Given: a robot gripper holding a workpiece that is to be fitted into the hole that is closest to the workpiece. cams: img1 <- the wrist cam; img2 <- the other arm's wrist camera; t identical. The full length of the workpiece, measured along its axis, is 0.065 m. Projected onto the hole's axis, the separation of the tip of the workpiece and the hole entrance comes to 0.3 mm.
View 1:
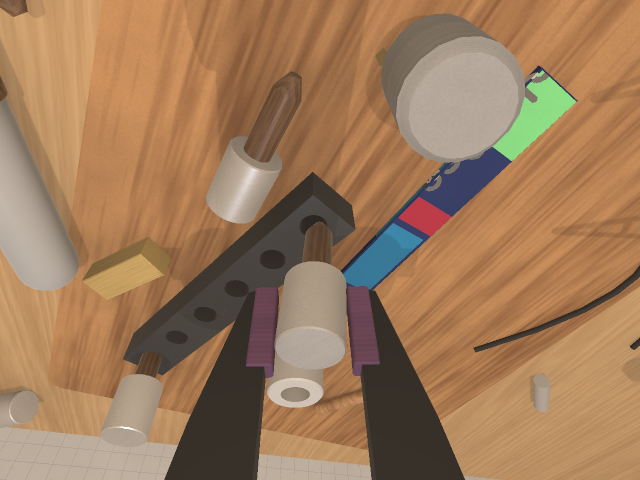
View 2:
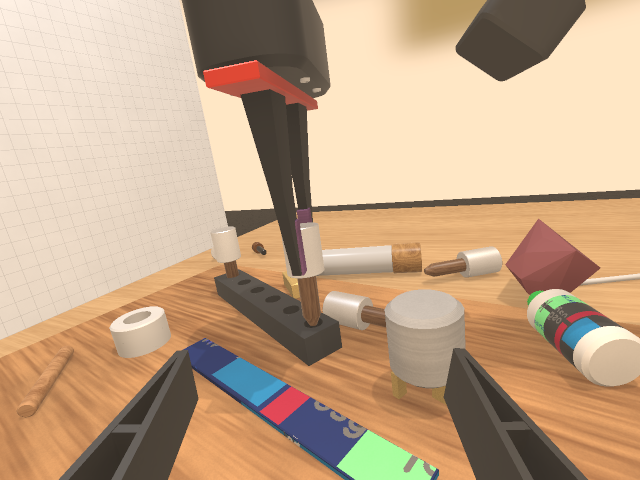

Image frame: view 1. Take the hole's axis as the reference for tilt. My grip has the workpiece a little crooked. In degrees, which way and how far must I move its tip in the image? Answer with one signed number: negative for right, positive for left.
4°

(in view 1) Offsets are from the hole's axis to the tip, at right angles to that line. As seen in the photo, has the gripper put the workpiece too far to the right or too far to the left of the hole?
It has put it too far to the right.

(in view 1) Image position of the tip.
[319, 225]

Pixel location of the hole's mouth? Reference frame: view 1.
[313, 226]

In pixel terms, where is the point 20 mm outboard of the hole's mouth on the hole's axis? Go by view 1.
[314, 256]

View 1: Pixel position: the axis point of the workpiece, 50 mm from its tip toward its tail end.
[312, 313]

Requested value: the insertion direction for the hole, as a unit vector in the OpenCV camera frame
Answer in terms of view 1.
[-0.02, -0.64, 0.77]

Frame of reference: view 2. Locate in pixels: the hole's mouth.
[313, 322]

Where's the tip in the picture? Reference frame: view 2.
[313, 324]

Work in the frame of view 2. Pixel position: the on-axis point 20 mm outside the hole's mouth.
[308, 294]

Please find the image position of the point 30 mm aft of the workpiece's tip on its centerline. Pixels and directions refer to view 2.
[307, 280]

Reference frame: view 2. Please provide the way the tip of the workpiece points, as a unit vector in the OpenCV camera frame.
[0.13, 0.97, 0.19]

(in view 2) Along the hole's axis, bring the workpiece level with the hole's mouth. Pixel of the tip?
[313, 324]

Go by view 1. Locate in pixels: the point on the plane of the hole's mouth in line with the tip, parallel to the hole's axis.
[319, 225]
